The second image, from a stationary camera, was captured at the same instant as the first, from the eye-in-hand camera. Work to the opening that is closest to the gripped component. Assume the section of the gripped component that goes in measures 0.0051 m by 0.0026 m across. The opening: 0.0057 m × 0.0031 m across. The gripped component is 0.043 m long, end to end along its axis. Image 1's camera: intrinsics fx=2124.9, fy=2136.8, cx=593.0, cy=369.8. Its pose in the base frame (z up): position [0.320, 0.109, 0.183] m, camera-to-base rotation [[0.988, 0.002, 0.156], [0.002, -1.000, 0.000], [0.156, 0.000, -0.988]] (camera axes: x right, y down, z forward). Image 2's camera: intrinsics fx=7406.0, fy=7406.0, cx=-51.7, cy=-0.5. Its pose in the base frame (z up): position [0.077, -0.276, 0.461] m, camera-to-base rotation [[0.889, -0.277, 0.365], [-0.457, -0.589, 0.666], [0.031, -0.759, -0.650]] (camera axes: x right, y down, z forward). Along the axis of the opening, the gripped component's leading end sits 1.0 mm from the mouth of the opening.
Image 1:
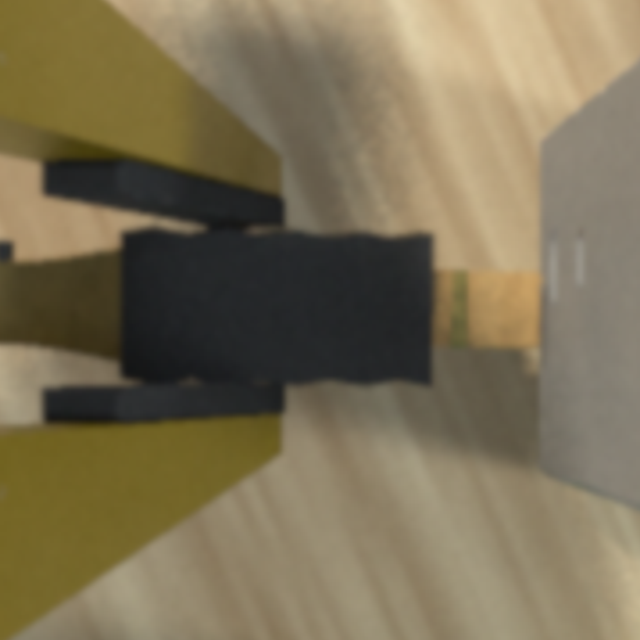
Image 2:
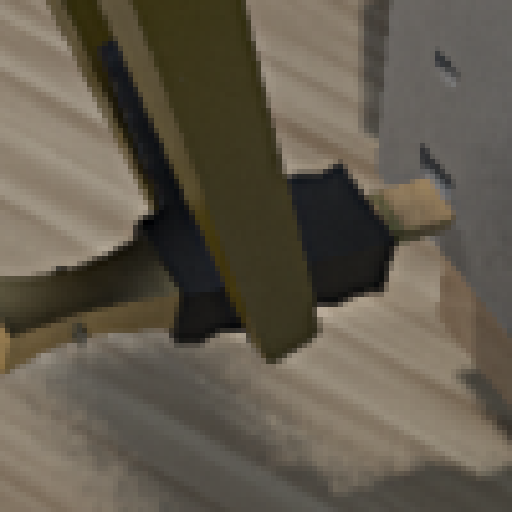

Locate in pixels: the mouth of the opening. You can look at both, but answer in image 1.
[553, 269]
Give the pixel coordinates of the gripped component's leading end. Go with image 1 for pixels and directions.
[536, 309]
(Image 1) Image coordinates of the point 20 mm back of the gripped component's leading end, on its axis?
[237, 305]
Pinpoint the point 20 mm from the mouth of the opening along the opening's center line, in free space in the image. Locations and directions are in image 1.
[251, 266]
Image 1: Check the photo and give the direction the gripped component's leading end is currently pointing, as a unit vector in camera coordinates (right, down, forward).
[0.97, 0.01, 0.23]
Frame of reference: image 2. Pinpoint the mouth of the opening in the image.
[435, 174]
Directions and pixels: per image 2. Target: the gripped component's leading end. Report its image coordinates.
[439, 207]
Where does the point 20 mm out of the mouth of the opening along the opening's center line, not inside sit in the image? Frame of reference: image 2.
[229, 242]
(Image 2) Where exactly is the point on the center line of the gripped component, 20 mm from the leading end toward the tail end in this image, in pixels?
[234, 261]
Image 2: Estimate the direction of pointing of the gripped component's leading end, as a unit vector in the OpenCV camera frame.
[0.89, -0.21, 0.41]
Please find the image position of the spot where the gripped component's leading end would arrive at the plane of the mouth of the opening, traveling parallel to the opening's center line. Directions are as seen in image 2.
[449, 204]
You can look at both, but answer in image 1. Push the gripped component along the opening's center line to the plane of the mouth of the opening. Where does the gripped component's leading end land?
[550, 309]
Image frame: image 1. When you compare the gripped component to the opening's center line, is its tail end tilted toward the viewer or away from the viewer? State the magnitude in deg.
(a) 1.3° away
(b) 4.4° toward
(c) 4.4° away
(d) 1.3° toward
b
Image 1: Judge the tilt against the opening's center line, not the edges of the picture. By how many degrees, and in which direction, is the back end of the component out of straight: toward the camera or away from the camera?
4.4°, toward the camera
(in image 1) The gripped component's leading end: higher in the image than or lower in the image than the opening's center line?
Lower
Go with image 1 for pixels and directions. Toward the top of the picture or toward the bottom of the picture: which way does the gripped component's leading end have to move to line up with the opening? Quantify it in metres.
0.0027 m up
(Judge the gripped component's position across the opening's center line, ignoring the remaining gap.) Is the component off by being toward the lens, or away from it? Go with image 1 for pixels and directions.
Away from the lens, 1.1 mm.
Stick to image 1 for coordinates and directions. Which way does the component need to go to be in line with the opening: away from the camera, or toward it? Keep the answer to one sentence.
It needs to go toward the camera.
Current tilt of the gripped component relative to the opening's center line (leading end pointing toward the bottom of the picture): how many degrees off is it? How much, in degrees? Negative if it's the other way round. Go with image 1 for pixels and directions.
0.4
